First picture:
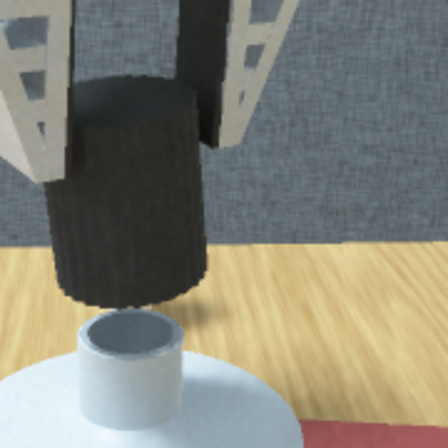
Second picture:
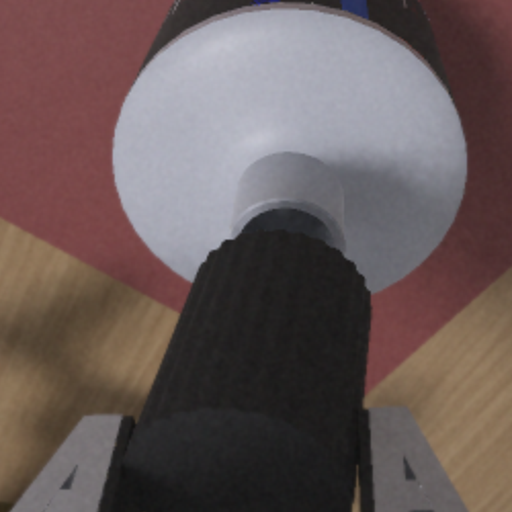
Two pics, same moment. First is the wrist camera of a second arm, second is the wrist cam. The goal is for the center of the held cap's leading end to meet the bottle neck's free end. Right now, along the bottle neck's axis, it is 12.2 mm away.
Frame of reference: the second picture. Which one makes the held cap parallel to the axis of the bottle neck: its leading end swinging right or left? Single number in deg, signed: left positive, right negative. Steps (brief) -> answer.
Leading end at (282, 301)
30 mm back along its center line: (240, 479)
If it were straight, that would be at (269, 480)
The difference has a component of 29.9 px left
At about 8.9 px/mm, that's 29.9 / 8.9 = 3.4 mm
Its tail end leans asin(3.4 / 30) = 7° that way, so its leading end points right
So: 7

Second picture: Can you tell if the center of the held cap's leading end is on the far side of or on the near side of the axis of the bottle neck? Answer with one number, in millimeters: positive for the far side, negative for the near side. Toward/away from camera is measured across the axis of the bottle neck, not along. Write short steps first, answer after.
The second picture: leading end at (282, 301), bottle neck at (286, 248)
The first picture: leading end at (132, 270), bottle neck at (131, 332)
Let g be the gap along the axis, d the offset away from the second picture's camera, and s the offset to the right in the second picture
s ≈ 0.0 mm
In the second picture it looks 7.8 mm out along the axis: 0.61 g + 0.79 d = 7.8
In the first picture it looks 10.5 mm out along the axis: 0.88 g - 0.43 d + 0.2 s = 10.5
Solving: g = 12.2 mm, d = 0.5 mm
So: 0.5
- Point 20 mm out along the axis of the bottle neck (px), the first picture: (131, 227)
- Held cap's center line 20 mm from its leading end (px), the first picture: (122, 164)
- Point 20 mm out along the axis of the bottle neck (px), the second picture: (279, 337)
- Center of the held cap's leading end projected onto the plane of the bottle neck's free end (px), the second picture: (286, 250)
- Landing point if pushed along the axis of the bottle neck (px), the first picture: (132, 333)

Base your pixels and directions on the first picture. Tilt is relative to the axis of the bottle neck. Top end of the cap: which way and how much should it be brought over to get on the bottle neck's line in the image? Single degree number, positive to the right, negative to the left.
6°
